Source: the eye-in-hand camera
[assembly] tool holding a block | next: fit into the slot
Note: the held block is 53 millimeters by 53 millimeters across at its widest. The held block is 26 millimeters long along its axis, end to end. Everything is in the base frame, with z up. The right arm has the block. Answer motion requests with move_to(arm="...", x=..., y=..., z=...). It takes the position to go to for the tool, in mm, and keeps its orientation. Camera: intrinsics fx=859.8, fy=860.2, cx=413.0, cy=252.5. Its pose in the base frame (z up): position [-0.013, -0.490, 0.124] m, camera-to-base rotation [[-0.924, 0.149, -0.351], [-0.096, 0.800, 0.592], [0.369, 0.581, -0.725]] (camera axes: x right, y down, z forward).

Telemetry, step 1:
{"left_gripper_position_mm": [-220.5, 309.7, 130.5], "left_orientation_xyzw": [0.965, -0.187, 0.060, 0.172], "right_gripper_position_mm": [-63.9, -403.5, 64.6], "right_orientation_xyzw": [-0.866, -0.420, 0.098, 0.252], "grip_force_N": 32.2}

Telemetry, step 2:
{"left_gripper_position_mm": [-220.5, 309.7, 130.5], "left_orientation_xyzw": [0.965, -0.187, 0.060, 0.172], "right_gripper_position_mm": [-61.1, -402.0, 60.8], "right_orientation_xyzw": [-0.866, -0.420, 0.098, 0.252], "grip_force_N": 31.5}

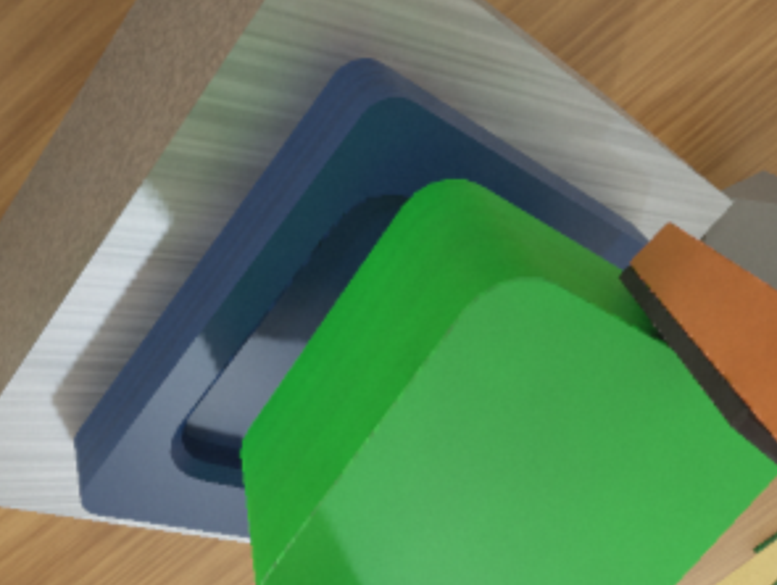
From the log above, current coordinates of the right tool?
[-61.1, -402.0, 60.8]
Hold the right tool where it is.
move_to(arm="right", x=-61.1, y=-402.0, z=60.8)
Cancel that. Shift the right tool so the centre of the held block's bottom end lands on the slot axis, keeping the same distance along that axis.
move_to(arm="right", x=-55.3, y=-394.2, z=60.8)
